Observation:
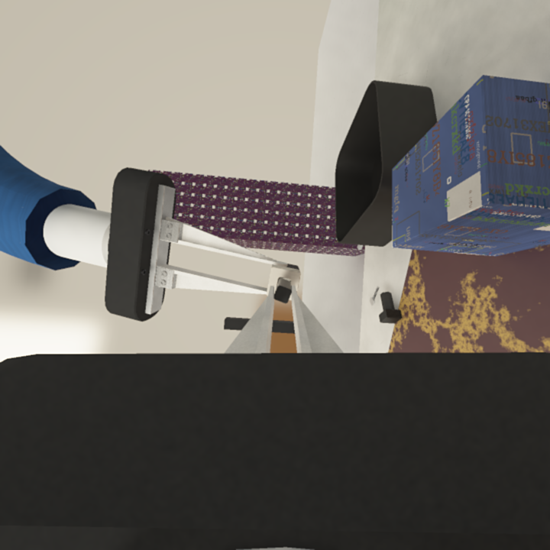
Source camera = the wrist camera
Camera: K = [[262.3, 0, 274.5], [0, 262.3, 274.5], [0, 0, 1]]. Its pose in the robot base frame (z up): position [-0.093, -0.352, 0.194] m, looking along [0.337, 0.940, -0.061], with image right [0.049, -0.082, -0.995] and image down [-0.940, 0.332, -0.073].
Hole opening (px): (283, 284)
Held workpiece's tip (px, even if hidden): (283, 285)
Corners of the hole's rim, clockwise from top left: (278, 276), (291, 279), (288, 291), (276, 288)
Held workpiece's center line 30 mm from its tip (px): (282, 292)
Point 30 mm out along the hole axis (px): (283, 293)
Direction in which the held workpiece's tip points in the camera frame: [0.05, -0.11, 0.99]

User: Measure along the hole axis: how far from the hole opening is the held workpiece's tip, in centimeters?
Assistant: Hard to tell when looking along the axis: roughly 0.00 to 2.00 cm. A side view would help.
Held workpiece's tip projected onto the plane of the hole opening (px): (283, 283)
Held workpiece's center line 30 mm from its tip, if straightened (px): (283, 295)

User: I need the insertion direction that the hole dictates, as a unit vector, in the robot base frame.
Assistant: [0.51, 0.86, -0.08]

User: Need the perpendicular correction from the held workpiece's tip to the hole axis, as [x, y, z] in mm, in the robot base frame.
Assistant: [-0.1, 0.1, 0.0]

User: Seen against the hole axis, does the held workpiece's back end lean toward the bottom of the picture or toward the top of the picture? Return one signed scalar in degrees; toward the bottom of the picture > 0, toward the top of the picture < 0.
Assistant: -5

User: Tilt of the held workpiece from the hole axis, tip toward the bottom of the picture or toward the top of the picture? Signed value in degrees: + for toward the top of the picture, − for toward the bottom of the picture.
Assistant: -5

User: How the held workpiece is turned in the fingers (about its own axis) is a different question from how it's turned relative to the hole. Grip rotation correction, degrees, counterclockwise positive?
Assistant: +22°

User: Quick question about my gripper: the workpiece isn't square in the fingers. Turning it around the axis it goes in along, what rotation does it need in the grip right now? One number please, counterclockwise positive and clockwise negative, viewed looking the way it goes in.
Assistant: 22°

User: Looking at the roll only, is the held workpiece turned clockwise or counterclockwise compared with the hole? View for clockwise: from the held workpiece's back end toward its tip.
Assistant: Clockwise

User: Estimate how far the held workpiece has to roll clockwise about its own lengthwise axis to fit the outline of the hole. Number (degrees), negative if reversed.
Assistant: -10
